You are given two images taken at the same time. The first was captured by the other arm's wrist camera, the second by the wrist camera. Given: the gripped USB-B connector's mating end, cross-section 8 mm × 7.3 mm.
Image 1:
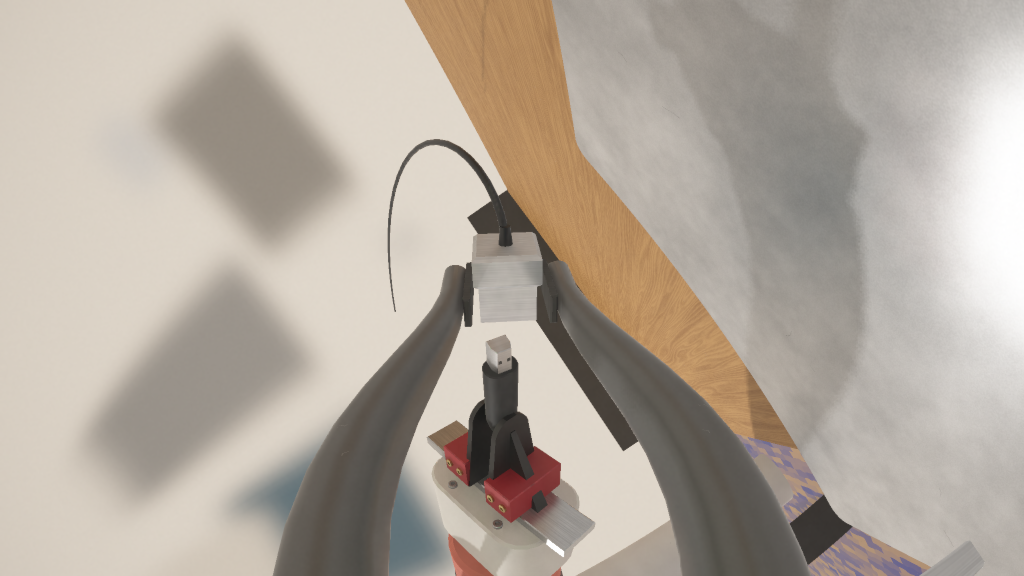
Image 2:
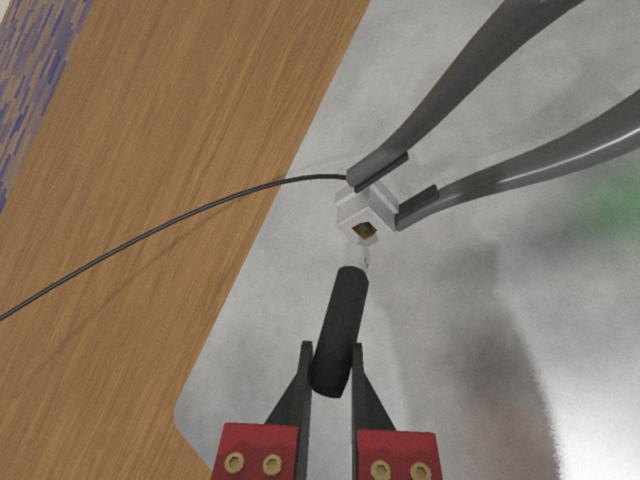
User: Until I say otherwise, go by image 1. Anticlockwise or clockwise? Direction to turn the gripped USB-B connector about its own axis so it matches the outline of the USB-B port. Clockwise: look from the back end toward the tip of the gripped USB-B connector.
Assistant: anticlockwise

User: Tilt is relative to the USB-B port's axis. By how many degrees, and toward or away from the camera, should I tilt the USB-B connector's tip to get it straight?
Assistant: 10 degrees, away from the camera.
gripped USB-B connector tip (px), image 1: (499, 344)
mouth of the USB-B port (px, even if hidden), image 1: (507, 307)
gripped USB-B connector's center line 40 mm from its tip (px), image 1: (501, 406)
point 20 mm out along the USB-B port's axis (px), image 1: (508, 353)
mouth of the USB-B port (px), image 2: (365, 230)
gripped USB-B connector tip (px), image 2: (360, 251)
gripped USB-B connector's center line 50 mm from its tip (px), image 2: (328, 378)
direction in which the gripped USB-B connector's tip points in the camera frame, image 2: [0.26, -0.77, 0.58]
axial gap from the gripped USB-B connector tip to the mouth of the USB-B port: 14.9 mm
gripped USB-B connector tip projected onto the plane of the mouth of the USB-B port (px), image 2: (361, 225)
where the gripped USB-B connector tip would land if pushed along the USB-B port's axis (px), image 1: (498, 309)

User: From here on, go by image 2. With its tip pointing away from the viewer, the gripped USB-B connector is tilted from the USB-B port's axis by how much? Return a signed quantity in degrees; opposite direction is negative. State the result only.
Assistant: -6

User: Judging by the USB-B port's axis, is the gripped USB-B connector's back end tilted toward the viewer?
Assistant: no

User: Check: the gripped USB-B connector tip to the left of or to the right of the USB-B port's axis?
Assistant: left

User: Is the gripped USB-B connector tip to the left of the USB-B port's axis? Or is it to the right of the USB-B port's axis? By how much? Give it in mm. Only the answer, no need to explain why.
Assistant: left, 1.5 mm
